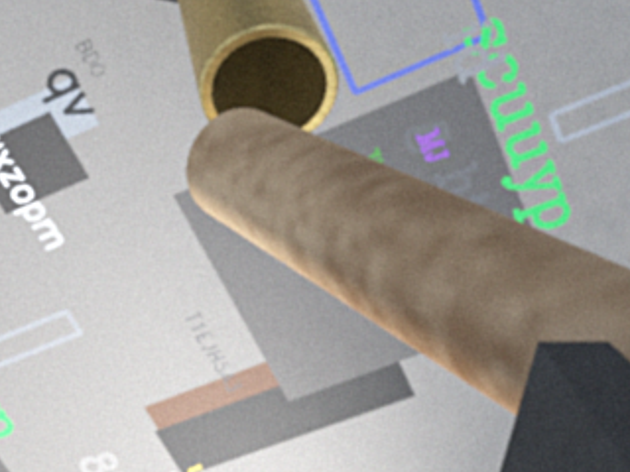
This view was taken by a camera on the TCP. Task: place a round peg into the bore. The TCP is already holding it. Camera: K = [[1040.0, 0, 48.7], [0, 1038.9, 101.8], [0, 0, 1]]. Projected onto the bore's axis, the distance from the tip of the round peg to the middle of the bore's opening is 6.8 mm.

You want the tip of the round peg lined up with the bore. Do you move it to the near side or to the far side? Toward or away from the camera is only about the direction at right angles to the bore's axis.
near side
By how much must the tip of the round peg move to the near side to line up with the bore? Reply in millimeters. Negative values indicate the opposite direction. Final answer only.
5.5
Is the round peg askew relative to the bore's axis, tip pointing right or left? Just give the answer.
left
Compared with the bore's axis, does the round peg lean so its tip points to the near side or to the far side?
far side
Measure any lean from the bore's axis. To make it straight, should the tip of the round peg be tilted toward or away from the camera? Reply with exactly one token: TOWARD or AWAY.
TOWARD
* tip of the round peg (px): (237, 164)
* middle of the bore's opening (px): (269, 89)
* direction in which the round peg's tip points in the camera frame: [-0.33, -0.21, 0.92]
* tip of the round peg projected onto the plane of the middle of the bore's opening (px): (231, 138)
